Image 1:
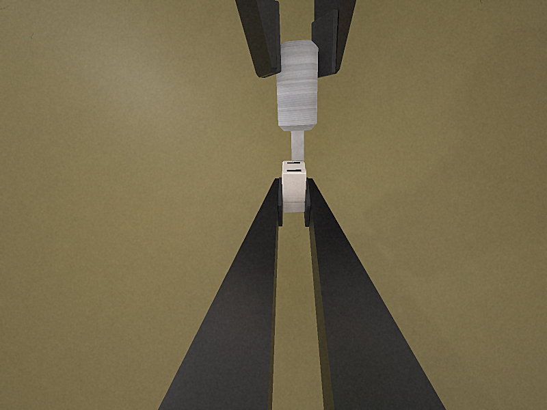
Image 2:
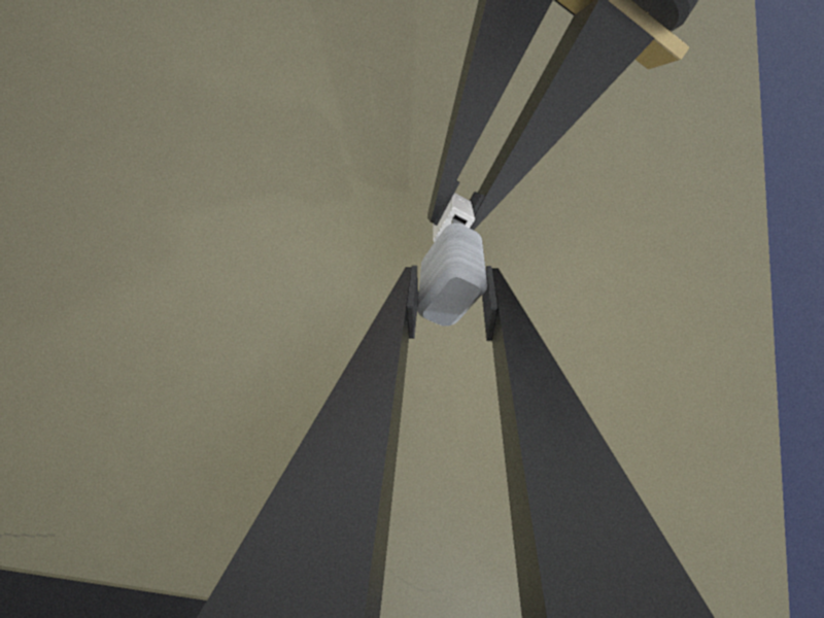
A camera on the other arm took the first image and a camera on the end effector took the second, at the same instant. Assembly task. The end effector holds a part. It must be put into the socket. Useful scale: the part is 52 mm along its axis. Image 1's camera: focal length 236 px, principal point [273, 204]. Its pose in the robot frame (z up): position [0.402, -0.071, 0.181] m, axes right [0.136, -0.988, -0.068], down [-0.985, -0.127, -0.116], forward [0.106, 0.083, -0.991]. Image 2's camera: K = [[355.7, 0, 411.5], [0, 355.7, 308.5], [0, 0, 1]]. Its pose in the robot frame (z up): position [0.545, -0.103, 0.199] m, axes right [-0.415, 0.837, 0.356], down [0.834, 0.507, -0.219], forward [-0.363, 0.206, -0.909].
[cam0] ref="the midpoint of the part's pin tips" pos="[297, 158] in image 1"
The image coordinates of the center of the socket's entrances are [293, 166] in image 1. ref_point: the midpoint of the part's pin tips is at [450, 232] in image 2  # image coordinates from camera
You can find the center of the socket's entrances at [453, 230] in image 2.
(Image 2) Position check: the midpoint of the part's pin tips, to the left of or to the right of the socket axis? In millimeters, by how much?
Left, 1.5 mm
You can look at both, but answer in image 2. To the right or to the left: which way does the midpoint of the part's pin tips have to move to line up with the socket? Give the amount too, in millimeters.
Right, 1.5 mm
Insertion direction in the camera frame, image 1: [0.03, 0.88, 0.48]
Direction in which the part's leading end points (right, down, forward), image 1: [0.05, 0.93, 0.37]
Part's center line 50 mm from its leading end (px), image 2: [450, 300]
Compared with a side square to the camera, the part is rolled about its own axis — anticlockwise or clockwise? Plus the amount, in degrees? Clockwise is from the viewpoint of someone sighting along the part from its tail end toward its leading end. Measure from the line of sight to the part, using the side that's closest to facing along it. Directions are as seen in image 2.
Clockwise, 32°
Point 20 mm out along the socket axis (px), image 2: [455, 248]
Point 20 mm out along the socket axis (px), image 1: [294, 129]
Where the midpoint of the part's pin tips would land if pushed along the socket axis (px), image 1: [297, 166]
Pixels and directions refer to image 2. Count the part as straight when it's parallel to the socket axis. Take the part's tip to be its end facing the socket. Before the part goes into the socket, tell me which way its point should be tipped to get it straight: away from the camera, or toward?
Away
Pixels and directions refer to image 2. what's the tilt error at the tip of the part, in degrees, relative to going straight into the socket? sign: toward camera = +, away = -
+6°
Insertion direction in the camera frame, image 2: [0.05, -0.60, 0.80]
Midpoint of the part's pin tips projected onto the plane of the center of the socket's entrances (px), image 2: [450, 228]
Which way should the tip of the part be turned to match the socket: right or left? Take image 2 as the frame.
Left
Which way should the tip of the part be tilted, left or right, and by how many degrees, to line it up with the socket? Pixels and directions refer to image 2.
Left, 3 degrees
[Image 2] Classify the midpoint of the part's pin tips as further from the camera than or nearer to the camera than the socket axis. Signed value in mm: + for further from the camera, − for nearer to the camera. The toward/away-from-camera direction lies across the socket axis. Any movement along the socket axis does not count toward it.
-1.2
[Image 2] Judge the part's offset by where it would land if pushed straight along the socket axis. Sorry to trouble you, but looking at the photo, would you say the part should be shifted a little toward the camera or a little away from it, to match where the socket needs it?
away
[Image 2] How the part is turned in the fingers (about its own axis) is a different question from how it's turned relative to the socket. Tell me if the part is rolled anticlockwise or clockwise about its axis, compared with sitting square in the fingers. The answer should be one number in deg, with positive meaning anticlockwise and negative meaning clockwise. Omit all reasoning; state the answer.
-30
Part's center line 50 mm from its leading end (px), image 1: [296, 51]
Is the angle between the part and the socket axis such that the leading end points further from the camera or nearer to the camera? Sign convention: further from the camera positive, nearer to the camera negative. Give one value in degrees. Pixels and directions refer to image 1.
-7
